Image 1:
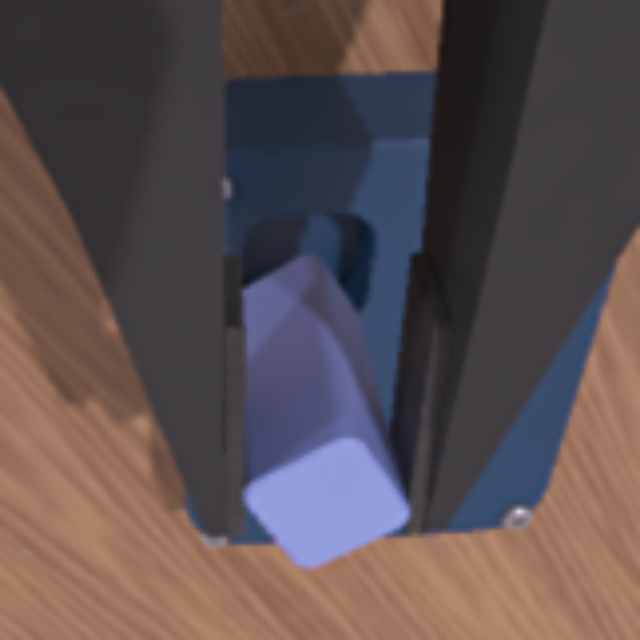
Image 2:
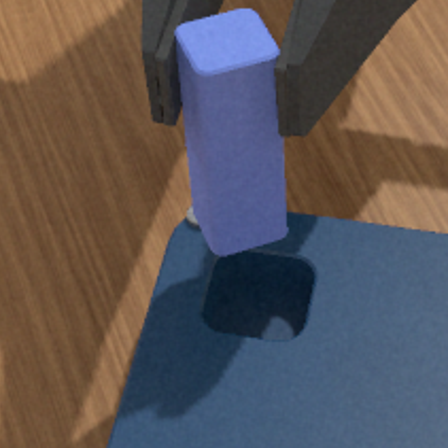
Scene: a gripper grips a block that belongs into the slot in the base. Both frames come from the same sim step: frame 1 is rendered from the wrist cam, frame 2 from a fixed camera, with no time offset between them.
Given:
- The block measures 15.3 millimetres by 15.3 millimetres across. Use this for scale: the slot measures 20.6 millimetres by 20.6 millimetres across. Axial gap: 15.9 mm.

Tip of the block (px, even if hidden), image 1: (294,313)
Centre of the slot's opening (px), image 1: (307,275)
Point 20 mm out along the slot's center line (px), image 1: (325,353)
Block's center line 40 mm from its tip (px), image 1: (323,482)
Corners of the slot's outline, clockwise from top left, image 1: (243,221), (378,215), (365,324), (242,330)
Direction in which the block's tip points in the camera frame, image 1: [-0.03, -0.64, 0.77]
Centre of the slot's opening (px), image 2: (258,292)
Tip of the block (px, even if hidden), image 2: (240,223)
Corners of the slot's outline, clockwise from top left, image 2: (219,245), (319,259), (300,343), (196,327)
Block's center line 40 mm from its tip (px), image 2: (227,60)
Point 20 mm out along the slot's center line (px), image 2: (255,231)
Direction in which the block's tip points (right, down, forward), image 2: [0.04, 0.70, 0.71]
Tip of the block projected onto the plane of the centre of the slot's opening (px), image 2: (242,272)
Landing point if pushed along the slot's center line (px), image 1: (282,252)
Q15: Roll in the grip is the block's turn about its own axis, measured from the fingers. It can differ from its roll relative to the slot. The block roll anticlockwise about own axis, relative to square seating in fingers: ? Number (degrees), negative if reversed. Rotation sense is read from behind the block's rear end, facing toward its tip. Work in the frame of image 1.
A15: 32
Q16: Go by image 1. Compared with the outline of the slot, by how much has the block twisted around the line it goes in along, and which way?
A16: Anticlockwise, 32°.
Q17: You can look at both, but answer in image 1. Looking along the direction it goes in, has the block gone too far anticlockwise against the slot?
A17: Yes
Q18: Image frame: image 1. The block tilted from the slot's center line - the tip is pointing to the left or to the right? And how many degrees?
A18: Right, 1 degree
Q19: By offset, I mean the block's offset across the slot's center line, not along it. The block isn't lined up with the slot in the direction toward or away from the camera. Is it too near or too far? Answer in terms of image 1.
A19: Too near
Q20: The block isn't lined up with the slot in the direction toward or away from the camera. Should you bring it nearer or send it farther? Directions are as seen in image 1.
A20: Farther
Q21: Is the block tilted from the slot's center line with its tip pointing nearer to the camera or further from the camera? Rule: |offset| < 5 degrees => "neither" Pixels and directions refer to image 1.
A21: Further
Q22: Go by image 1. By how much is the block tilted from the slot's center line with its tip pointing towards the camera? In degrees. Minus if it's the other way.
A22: -7
